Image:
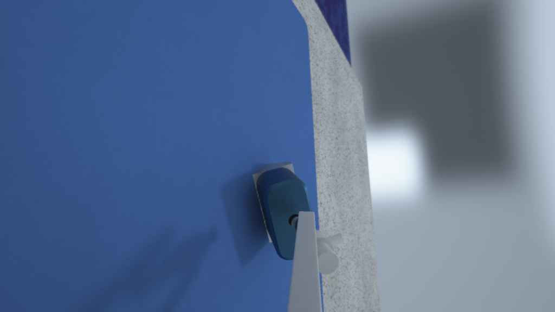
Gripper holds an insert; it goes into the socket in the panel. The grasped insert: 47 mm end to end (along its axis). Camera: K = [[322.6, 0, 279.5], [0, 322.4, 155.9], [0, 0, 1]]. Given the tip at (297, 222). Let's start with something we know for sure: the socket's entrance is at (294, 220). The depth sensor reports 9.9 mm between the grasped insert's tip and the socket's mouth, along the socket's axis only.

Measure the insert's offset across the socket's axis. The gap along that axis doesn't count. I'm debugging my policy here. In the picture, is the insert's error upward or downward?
Upward
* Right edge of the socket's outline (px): (301, 219)
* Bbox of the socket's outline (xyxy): [288, 214, 301, 226]
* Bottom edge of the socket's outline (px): (294, 226)
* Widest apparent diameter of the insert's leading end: 13 px
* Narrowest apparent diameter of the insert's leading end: 12 px
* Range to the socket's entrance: 19.0 cm
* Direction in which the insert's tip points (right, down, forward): [-0.20, -0.15, 0.97]
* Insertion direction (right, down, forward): [-0.21, -0.18, 0.96]
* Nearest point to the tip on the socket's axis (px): (299, 227)
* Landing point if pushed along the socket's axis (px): (293, 216)
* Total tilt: 2°
